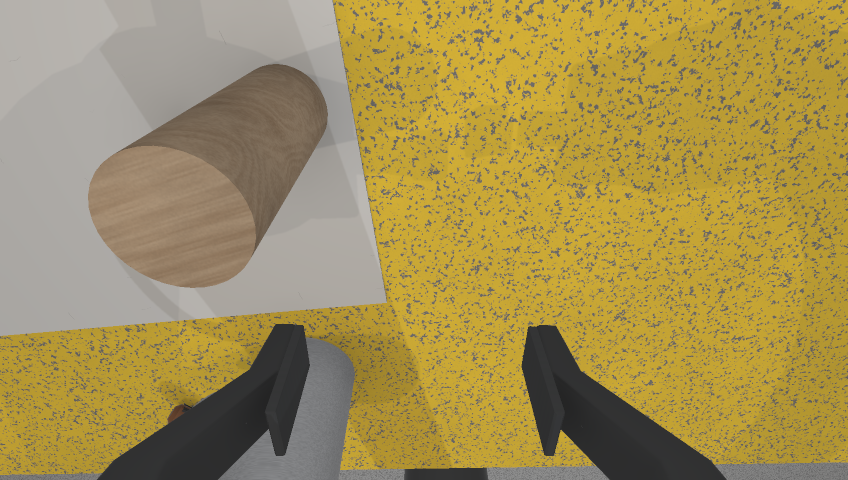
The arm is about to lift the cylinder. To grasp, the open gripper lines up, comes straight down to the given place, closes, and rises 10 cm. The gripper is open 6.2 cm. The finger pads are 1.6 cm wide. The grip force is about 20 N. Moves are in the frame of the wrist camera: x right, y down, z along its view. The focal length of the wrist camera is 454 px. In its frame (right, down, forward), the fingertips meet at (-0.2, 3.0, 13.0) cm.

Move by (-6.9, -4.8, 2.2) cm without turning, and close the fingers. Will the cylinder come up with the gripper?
Yes

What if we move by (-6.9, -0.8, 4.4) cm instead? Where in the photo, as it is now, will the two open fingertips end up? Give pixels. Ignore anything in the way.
(157, 297) and (320, 298)

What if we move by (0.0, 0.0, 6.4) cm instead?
(346, 310) and (491, 310)
